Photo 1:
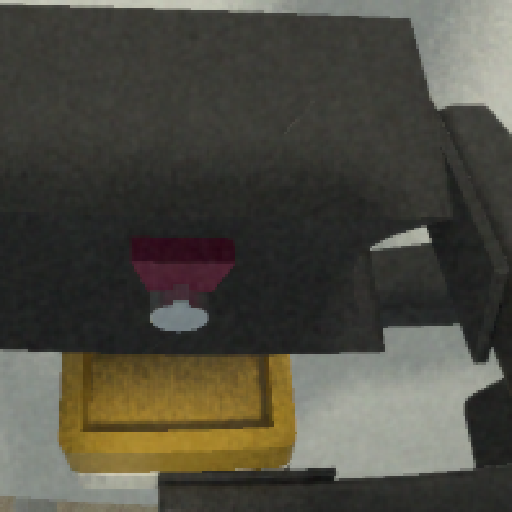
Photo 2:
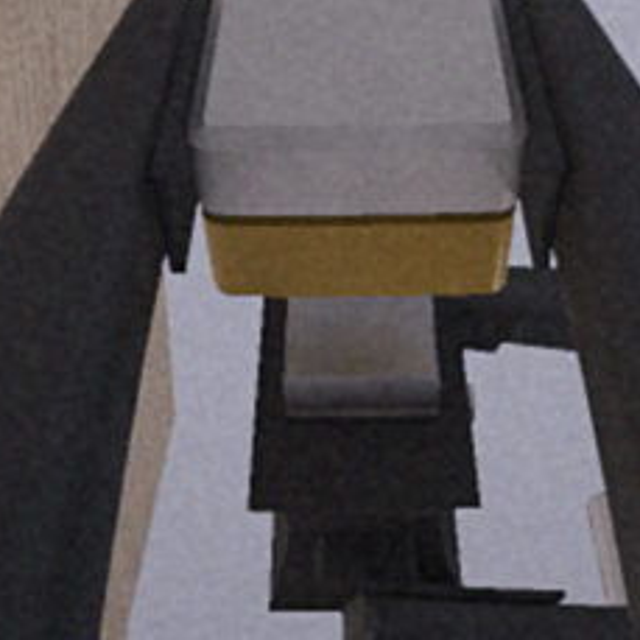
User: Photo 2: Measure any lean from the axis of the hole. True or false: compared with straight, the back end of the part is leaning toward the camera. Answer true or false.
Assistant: true
